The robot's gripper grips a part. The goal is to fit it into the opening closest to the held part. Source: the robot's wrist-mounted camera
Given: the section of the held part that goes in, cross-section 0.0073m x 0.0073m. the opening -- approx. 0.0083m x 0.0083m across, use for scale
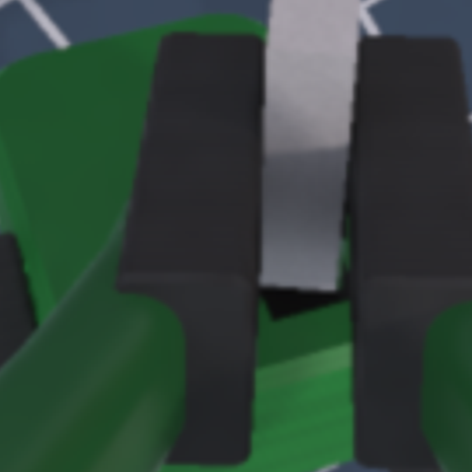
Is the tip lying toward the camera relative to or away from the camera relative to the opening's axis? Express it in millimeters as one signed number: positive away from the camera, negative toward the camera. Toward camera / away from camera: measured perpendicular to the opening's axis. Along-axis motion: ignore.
0.0

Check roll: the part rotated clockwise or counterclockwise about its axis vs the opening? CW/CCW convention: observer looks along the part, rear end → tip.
Clockwise

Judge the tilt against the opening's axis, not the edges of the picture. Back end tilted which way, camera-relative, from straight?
Toward the camera.

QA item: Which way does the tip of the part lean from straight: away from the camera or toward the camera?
The tip leans 7.1° away from the camera.

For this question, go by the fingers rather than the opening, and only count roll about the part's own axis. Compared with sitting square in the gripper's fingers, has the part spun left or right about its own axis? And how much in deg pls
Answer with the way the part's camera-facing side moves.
3.6° left
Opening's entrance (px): (301, 274)
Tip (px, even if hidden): (301, 259)
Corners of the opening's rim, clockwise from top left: (242, 252), (328, 229), (361, 297), (272, 322)
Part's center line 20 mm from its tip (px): (309, 125)
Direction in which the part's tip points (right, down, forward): [-0.03, 0.63, 0.78]
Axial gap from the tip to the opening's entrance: 2.1 mm
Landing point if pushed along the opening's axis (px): (301, 274)
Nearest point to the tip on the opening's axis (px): (301, 259)
